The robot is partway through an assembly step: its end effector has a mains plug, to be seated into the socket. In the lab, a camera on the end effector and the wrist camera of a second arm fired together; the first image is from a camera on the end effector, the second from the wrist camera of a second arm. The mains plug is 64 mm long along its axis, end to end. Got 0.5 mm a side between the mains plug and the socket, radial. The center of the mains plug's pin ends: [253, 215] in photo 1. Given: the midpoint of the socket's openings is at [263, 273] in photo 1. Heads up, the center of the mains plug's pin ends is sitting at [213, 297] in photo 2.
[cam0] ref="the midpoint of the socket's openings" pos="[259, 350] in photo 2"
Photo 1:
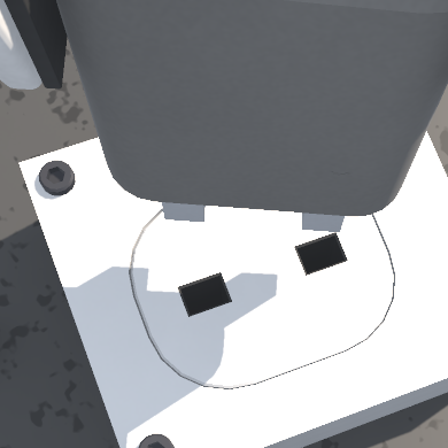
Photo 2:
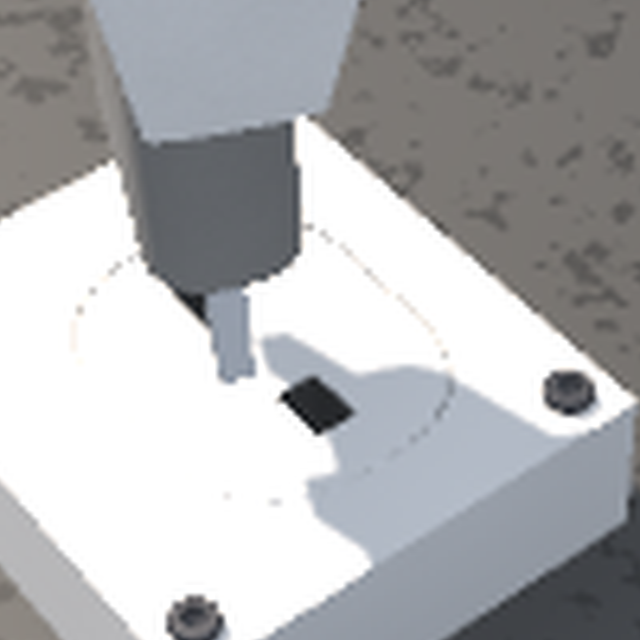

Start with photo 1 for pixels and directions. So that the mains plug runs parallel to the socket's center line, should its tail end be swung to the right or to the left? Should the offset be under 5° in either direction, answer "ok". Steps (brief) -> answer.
Tip at [253, 215]
30 mm back along its center line: [259, 112]
If it were straight, that would be at [253, 114]
The difference has a component of 6.1 px to the right
At about 7.97 px/mm, that's 6.1 / 7.97 = 0.8 mm
Its tail end leans asin(0.8 / 30) = 2° that way, so its tip points to the left
Answer: ok
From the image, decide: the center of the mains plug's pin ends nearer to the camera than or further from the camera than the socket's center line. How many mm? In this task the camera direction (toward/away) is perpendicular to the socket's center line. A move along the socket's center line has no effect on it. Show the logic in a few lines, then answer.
Photo 1: tip at [253, 215], socket at [263, 273]
Photo 2: tip at [213, 297], socket at [259, 350]
Let g be the gap along the axis, d the offset away from photo 1's camera, and s the offset to the right in photo 1
s ≈ -1.9 mm
In photo 1 it looks 9.2 mm out along the axis: 0.35 g + 0.94 d + 0.02 s = 9.2
In photo 2 it looks 6.4 mm out along the axis: 0.68 g - 0.14 d + 0.72 s = 6.4
Solving: g = 12.5 mm, d = 5.2 mm
Answer: 5.2 mm further
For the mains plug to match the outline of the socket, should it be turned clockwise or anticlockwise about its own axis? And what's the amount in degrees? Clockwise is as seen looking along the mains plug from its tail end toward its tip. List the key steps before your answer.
Across its tip, its midline runs from [165, 209] to [339, 222]
Matched to the socket, that would run from [170, 243] to [333, 189]
So it's rolled about 24° clockwise
Answer: 24° anticlockwise
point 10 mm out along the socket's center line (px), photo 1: [264, 252]
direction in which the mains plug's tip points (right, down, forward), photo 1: [-0.08, 0.19, 0.98]
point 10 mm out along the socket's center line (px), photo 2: [255, 291]
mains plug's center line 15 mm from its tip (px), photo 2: [202, 200]
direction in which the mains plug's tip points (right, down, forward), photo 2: [0.07, 0.72, 0.69]
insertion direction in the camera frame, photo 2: [0.05, 0.71, 0.71]
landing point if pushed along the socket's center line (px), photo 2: [220, 371]
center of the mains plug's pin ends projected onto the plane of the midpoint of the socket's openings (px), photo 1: [253, 245]
